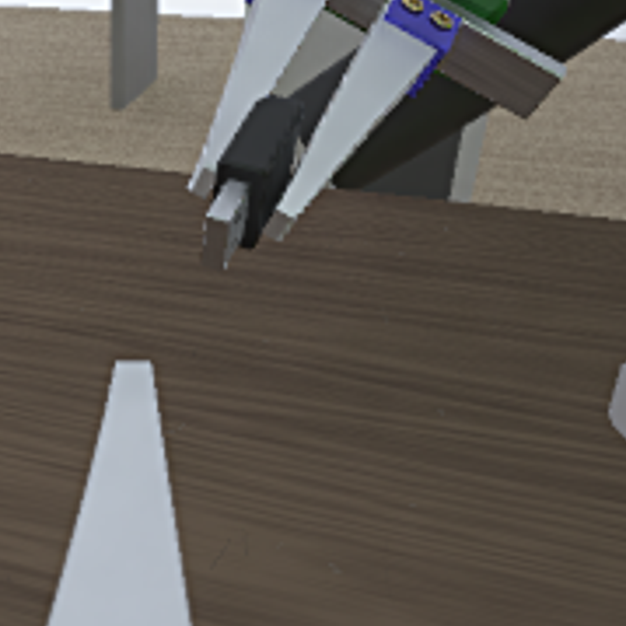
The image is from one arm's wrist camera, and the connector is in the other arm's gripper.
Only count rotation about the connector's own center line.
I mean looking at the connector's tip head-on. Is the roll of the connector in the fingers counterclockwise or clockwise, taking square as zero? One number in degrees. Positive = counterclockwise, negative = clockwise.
19
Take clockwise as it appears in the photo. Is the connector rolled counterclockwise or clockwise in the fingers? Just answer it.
Counterclockwise
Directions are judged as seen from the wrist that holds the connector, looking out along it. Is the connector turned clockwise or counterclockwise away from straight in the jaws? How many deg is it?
19° clockwise
